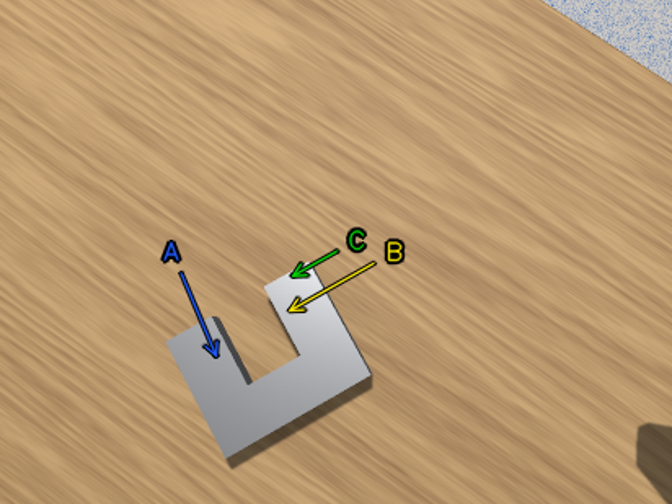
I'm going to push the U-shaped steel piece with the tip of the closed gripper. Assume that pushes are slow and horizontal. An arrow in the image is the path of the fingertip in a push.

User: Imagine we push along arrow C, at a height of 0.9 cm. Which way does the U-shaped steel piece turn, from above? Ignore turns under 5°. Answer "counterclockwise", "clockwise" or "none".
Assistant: counterclockwise
